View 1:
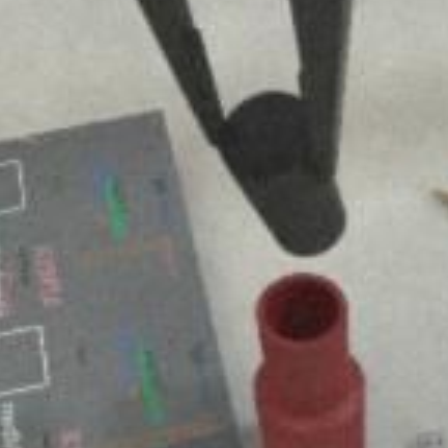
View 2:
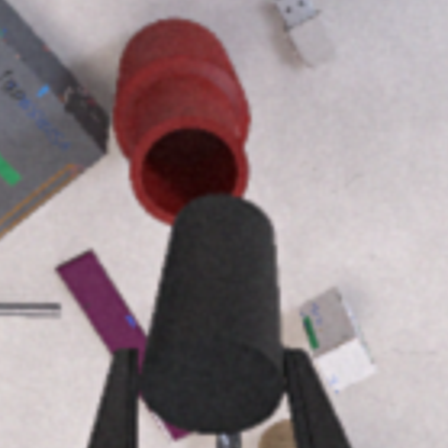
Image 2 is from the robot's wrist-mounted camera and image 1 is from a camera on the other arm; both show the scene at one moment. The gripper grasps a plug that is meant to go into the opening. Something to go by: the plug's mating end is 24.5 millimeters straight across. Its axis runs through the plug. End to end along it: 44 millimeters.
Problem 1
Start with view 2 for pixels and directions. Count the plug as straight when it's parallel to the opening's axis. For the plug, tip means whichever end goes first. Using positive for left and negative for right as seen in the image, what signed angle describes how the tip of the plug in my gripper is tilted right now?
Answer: -9°
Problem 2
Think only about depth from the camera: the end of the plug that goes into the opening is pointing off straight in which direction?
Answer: Toward the camera
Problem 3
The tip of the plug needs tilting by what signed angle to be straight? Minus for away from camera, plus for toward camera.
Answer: -13°
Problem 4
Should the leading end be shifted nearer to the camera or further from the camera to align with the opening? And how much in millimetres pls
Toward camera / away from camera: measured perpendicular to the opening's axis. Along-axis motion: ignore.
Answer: 0 mm
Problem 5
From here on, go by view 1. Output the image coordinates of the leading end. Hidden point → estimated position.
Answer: (309, 223)
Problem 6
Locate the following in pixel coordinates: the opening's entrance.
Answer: (301, 310)
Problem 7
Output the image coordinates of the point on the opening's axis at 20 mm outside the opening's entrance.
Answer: (298, 272)
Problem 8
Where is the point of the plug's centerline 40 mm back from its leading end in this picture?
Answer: (270, 142)
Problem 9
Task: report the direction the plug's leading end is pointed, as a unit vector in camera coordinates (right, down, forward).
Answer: [0.23, 0.30, 0.93]
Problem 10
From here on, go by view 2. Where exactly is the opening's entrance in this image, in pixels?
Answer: (189, 173)
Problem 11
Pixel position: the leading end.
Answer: (222, 237)
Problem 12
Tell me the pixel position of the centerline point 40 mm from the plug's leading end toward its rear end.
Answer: (212, 374)
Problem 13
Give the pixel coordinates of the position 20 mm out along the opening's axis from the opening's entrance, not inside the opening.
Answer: (193, 202)
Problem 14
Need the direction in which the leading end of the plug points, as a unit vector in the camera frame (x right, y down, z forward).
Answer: [0.11, -0.69, 0.72]
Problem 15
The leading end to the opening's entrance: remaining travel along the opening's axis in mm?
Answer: 44 mm
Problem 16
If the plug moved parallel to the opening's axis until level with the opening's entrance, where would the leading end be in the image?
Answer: (208, 168)
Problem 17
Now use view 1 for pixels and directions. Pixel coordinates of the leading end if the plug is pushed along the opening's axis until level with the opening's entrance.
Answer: (316, 311)
